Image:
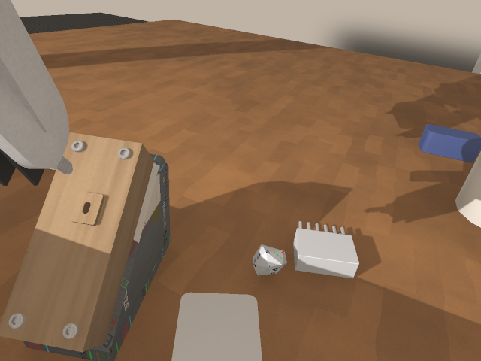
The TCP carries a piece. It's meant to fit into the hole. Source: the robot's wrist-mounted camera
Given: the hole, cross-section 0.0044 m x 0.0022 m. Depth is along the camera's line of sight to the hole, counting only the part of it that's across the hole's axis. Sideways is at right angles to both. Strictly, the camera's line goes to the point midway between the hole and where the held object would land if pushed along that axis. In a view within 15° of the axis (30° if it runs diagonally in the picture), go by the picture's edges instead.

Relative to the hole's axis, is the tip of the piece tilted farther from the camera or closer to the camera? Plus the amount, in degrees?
3° farther
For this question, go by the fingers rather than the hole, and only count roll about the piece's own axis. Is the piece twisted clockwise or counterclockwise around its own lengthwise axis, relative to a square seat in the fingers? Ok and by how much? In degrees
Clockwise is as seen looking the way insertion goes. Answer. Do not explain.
11° clockwise
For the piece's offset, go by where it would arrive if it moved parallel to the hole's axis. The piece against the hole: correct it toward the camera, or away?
away
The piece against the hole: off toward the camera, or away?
toward the camera
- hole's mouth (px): (86, 207)
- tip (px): (71, 170)
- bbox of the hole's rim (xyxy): [82, 201, 90, 213]
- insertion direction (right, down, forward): [0.01, 0.31, 0.95]
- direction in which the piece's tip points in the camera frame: [-0.04, 0.30, 0.95]
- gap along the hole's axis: 25 mm
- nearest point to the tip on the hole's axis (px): (46, 187)
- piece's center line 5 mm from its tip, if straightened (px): (62, 164)
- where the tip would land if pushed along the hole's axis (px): (106, 194)
